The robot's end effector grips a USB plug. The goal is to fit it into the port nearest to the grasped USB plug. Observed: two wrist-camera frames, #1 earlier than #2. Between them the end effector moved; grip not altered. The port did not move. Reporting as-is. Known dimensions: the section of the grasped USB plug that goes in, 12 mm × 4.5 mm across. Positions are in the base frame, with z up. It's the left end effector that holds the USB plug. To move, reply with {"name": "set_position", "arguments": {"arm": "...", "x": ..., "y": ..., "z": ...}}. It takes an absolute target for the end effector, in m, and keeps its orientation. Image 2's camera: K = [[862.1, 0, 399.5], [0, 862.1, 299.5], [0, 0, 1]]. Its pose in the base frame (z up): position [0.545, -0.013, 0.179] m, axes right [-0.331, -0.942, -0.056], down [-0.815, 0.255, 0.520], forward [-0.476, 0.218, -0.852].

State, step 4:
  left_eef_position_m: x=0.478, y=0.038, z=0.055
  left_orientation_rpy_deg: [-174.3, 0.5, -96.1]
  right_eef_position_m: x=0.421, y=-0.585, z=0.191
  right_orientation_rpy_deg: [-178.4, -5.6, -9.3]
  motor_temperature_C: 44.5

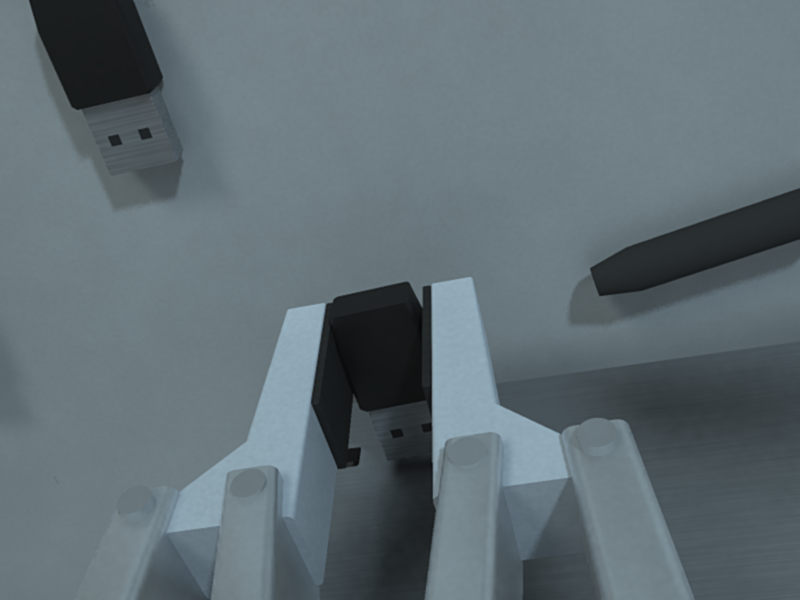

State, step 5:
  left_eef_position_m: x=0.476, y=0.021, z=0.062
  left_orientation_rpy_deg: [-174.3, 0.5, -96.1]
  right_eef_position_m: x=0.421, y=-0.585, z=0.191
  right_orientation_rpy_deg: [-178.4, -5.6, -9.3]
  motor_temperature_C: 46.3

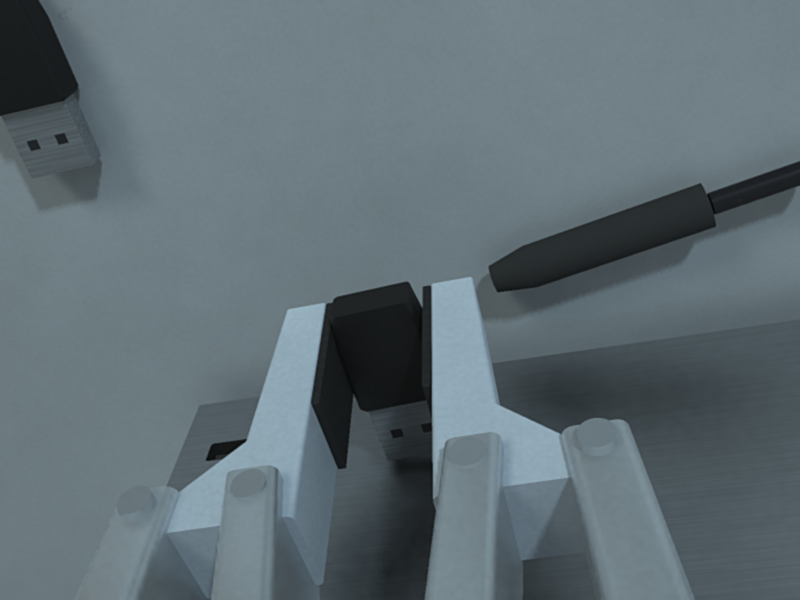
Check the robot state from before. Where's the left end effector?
x=0.476, y=0.021, z=0.062
